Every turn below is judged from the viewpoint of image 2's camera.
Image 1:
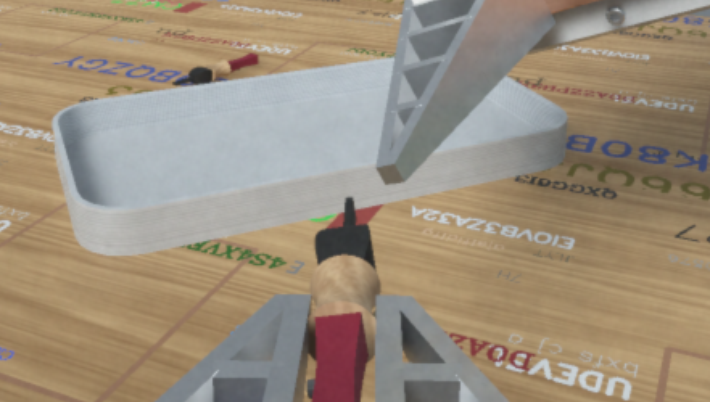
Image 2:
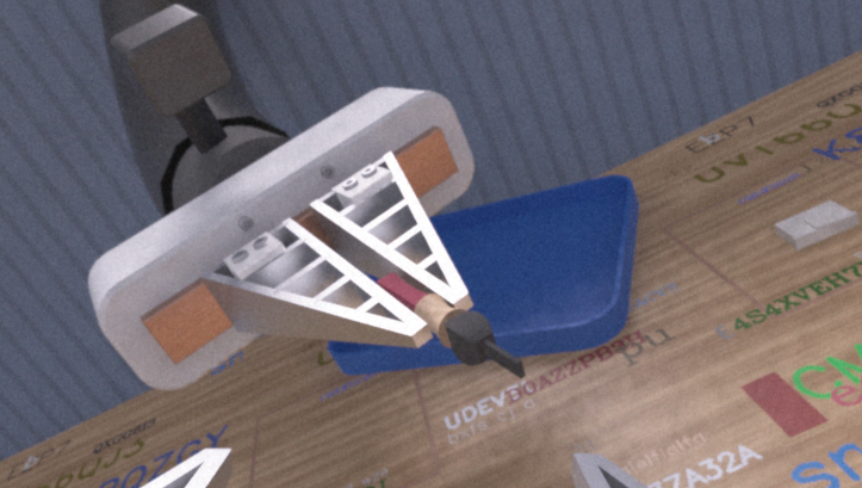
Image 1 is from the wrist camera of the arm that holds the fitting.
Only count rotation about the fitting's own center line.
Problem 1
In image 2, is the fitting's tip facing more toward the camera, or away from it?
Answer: Toward

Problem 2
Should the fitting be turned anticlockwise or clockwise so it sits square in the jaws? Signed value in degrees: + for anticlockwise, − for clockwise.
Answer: 8

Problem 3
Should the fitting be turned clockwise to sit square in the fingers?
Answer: No
